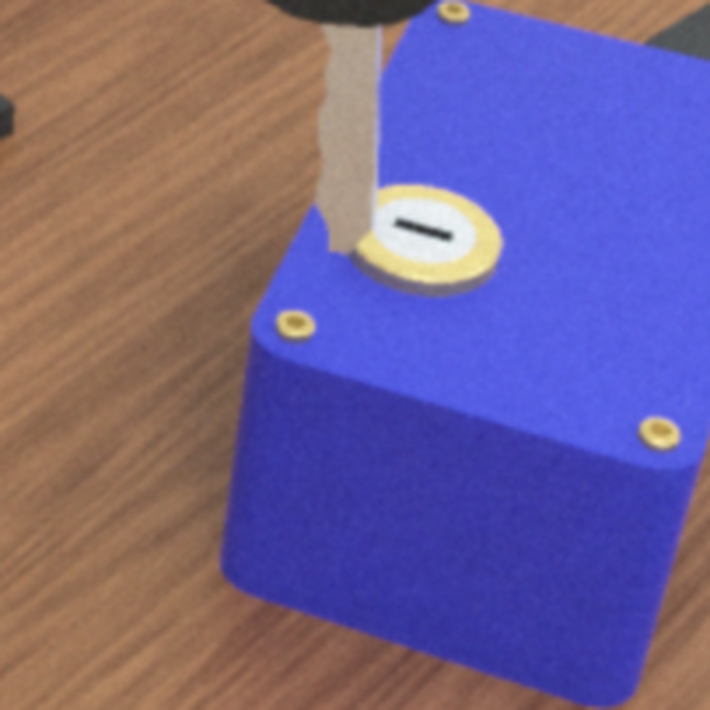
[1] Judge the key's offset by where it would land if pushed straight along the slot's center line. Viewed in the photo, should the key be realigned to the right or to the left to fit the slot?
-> Right

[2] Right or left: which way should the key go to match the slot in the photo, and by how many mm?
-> Right, 9.3 mm

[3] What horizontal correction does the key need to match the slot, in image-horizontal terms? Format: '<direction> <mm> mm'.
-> right 9.3 mm

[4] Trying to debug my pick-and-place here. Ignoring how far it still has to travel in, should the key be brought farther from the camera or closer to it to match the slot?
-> Farther

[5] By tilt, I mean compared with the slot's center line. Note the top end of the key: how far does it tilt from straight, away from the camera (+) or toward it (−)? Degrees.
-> 18°

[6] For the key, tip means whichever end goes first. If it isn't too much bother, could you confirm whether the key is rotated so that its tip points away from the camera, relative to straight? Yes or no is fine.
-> No

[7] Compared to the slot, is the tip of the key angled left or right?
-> Right.

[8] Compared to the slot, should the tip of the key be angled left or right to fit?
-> Left.

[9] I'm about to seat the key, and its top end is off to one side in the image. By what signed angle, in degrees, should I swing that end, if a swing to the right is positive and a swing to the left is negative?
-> 8°
